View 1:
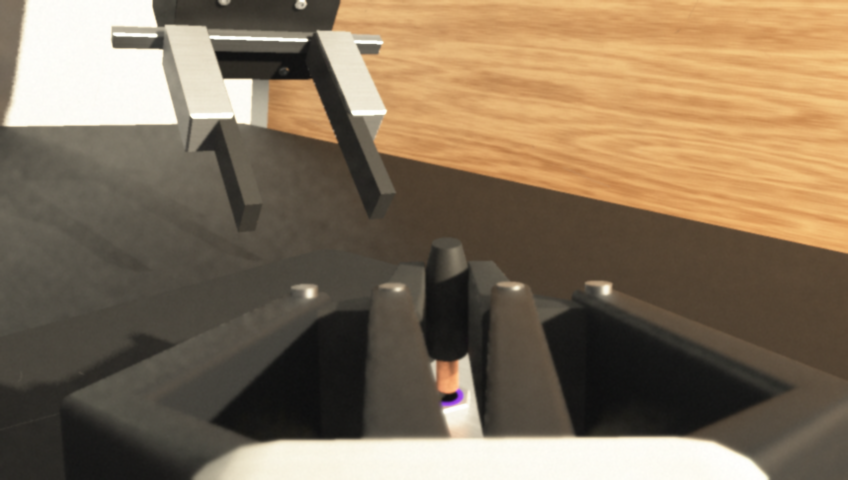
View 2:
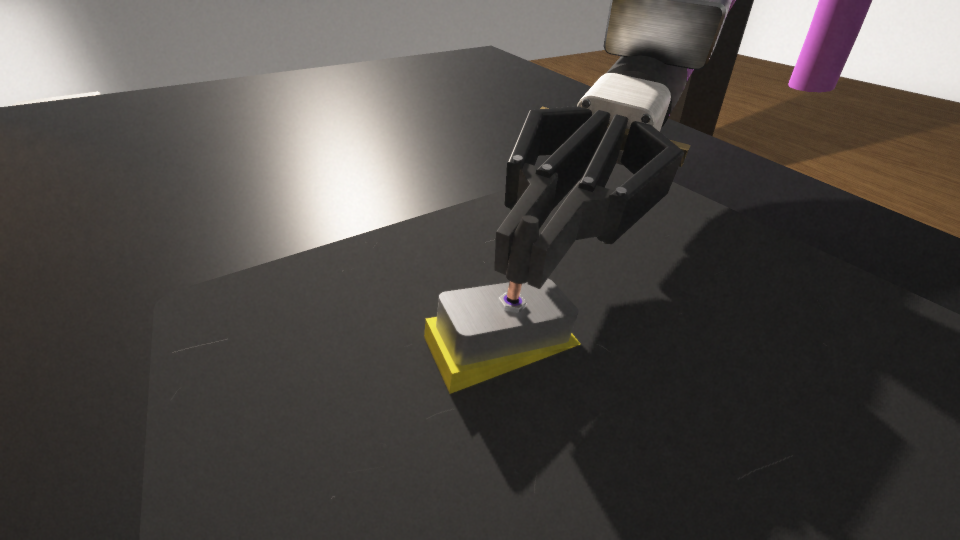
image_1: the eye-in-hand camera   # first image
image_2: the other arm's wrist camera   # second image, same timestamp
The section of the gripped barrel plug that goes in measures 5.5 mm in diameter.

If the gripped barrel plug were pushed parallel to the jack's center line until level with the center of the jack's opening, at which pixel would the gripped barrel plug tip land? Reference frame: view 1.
(447, 394)

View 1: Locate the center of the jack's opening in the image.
(446, 395)

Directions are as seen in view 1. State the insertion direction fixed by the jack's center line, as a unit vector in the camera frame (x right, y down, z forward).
[0.02, 0.92, 0.39]

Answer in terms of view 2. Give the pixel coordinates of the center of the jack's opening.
(512, 299)

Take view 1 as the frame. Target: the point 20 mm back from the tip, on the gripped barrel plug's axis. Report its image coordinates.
(447, 317)

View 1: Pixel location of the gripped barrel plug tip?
(447, 389)

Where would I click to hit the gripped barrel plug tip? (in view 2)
(512, 297)

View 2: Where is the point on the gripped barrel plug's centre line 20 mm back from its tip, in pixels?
(521, 259)

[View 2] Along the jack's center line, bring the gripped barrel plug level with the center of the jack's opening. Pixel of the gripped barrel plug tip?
(511, 300)

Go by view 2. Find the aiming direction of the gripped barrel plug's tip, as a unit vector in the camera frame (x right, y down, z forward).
[-0.14, 0.82, 0.55]

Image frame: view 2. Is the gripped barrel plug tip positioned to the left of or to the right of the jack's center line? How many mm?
0.4 mm left

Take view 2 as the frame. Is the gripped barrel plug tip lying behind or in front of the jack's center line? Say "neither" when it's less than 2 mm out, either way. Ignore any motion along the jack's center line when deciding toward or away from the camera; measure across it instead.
neither

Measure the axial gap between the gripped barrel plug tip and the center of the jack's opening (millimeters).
1.6

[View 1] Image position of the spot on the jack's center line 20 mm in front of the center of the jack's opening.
(445, 324)

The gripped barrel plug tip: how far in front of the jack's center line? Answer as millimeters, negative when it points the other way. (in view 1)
-0.5
